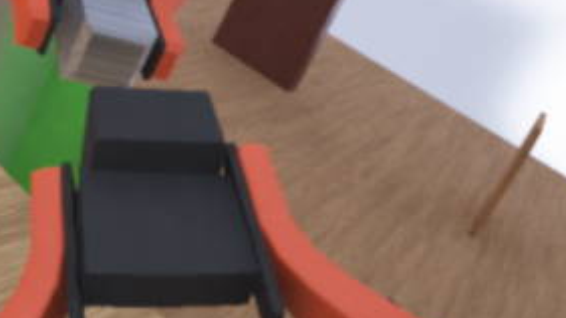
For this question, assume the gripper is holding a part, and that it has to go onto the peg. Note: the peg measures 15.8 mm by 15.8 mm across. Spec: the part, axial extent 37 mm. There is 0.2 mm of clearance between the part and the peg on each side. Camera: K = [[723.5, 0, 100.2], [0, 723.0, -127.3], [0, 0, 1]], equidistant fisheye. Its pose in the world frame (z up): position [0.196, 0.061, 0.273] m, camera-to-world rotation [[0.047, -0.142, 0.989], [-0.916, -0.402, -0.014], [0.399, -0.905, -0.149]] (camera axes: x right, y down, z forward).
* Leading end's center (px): (142, 135)
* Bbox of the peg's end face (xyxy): [73, 31, 147, 90]
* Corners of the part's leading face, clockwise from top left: (90, 84), (211, 90), (189, 180), (77, 176)
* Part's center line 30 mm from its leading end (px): (164, 255)
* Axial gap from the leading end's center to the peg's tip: 22 mm
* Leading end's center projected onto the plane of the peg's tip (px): (124, 69)
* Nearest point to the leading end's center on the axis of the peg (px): (126, 127)
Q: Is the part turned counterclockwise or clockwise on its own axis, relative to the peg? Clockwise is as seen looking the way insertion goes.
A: Counterclockwise
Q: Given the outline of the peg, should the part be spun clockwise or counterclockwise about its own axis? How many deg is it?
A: Clockwise, 14°
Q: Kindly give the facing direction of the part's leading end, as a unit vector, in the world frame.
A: [0.98, 0.16, 0.11]
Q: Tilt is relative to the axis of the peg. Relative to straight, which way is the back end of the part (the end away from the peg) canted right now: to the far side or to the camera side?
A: Camera side
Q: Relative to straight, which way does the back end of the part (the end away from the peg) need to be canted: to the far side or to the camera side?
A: Far side
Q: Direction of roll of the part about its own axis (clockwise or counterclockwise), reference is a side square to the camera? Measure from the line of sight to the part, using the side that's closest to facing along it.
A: Clockwise
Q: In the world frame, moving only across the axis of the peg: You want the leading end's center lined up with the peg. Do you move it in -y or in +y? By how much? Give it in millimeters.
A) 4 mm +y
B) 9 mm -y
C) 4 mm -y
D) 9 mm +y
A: A
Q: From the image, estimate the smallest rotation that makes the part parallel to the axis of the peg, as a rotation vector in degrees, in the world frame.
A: [0, 0, 4]
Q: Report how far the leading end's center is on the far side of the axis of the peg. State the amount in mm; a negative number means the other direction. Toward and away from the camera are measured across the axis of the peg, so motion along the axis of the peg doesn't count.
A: 3
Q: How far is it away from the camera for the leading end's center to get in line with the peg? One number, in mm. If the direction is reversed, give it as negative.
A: -3
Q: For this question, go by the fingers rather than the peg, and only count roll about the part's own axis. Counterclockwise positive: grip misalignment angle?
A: -12°
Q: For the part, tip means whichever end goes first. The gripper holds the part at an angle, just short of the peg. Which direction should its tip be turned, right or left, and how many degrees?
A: Left, 3 degrees
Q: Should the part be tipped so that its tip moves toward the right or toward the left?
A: Its tip should move toward the left.
